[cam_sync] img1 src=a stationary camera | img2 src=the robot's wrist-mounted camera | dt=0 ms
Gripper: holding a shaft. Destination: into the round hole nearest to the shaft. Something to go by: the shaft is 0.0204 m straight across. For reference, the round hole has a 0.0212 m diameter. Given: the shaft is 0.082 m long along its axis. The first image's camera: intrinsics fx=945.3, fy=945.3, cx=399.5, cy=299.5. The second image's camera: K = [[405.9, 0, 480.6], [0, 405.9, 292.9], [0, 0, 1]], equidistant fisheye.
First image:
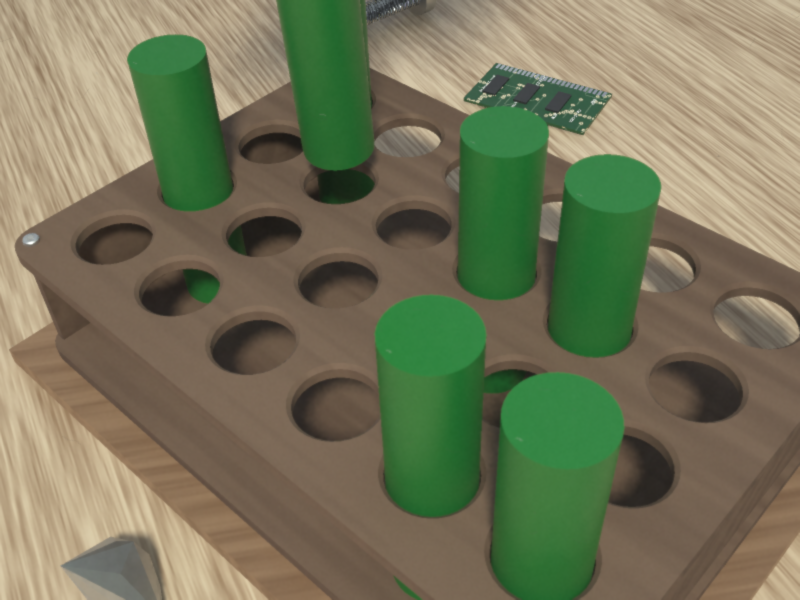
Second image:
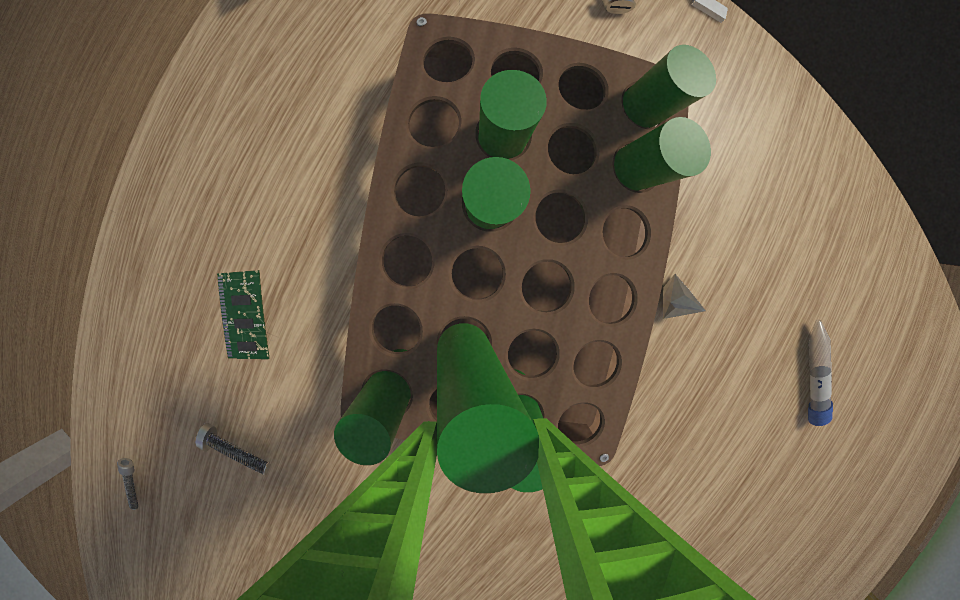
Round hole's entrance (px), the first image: (339, 179)
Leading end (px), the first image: (338, 146)
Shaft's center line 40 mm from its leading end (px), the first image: (321, 23)
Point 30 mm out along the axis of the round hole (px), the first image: (330, 90)
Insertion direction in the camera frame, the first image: [0.03, 0.71, 0.71]
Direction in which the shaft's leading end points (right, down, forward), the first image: [0.06, 0.65, 0.76]
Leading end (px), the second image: (463, 349)
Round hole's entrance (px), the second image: (464, 343)
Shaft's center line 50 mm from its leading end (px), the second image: (474, 394)
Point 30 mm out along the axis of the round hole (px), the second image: (462, 365)
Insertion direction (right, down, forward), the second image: [-0.02, -0.13, 0.99]
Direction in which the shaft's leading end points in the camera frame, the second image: [-0.10, -0.11, 0.99]
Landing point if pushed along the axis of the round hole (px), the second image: (464, 341)
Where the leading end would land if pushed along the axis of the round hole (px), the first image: (342, 180)
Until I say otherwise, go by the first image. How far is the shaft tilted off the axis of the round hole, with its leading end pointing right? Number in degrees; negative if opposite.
2
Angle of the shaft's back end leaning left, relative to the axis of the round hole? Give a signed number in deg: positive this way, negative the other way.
2
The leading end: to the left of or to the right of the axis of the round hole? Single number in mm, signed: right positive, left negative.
0.8
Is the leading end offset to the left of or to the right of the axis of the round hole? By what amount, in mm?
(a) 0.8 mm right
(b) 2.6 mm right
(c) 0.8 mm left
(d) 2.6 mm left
a
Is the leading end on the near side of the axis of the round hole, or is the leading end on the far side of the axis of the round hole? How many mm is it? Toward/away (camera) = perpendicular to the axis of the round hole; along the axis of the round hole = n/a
Near side, 0.6 mm
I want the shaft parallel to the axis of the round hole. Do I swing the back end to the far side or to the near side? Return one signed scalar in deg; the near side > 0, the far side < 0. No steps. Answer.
-5
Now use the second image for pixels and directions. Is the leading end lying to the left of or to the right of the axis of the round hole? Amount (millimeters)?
0.0 mm
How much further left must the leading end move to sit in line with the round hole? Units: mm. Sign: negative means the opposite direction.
0.0
